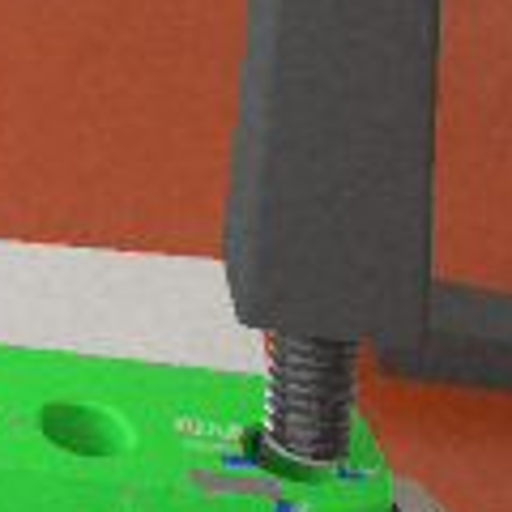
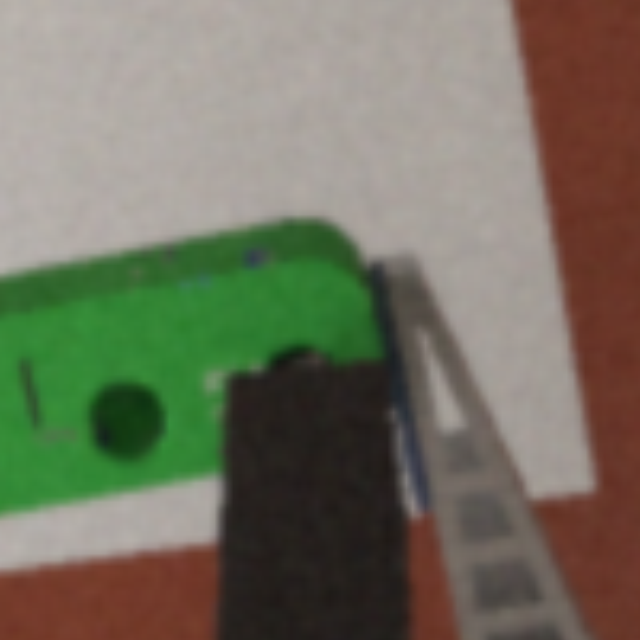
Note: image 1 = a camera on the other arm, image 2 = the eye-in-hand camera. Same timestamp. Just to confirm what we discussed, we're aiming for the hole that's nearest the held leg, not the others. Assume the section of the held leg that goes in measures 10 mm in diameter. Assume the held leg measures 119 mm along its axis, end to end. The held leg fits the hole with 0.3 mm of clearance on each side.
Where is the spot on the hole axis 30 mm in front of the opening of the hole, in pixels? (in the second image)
(306, 489)
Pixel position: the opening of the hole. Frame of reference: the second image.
(302, 387)
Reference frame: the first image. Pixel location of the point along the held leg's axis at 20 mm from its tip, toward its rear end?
(318, 267)
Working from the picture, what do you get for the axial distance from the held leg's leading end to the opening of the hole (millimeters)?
1
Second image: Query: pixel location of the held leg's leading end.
(315, 391)
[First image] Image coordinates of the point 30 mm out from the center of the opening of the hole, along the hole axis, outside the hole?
(315, 189)
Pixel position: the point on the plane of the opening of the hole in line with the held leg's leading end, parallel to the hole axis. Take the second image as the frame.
(314, 387)
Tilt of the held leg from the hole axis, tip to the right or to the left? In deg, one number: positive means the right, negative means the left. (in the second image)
1.1
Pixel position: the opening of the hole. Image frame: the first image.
(290, 451)
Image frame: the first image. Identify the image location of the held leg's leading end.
(305, 443)
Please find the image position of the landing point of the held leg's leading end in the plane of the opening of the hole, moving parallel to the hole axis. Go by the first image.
(304, 454)
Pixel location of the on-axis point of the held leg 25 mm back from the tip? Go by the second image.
(315, 477)
